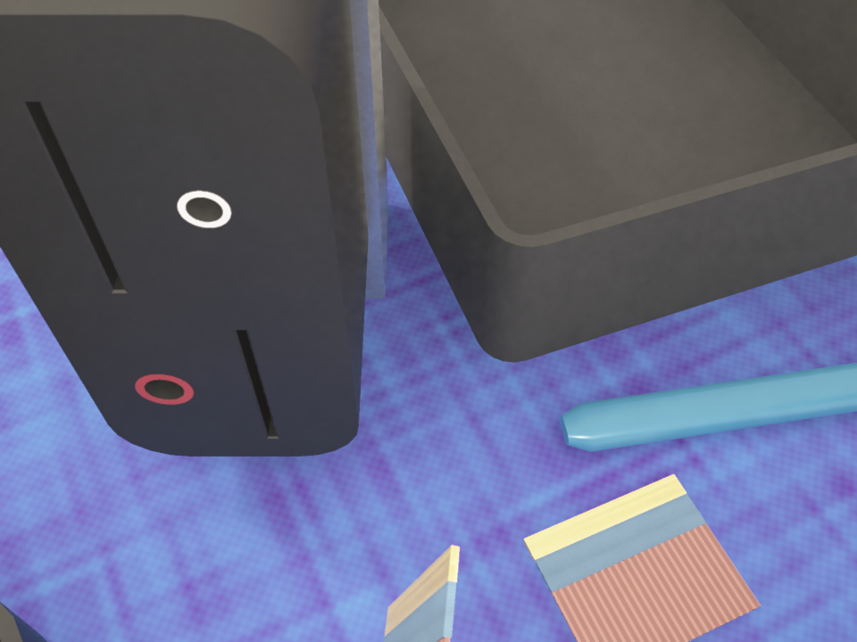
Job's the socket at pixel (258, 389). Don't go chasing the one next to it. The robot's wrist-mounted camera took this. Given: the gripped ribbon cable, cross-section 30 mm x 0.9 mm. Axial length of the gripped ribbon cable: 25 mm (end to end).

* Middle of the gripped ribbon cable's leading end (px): (419, 580)
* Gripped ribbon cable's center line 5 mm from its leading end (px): (415, 620)
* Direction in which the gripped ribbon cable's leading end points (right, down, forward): [0.10, -0.83, 0.55]
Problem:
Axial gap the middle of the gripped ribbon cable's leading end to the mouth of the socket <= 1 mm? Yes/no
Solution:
No
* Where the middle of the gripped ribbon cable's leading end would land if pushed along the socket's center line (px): (420, 377)
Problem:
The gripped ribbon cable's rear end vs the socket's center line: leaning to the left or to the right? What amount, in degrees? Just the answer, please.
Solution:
Left, 5.6 degrees
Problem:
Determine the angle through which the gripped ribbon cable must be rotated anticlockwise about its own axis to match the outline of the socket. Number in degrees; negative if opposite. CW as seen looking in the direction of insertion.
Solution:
16.1
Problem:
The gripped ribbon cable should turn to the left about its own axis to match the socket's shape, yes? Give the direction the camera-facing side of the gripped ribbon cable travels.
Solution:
Yes
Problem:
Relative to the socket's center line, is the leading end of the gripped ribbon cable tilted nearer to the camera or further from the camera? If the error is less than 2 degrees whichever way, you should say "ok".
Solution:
Nearer
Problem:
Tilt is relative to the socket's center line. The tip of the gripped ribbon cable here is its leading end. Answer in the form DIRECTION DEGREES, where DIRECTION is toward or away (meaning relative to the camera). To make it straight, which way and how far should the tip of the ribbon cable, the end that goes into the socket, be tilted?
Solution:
away 3.3
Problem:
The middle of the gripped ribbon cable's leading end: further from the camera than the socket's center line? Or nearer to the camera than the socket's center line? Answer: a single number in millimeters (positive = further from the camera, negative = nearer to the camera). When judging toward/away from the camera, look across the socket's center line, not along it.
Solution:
-6
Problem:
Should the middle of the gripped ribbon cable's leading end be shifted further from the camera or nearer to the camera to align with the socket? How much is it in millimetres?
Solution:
Further, 6 mm
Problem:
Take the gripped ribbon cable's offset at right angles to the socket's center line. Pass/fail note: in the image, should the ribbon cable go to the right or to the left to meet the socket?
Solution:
To the left
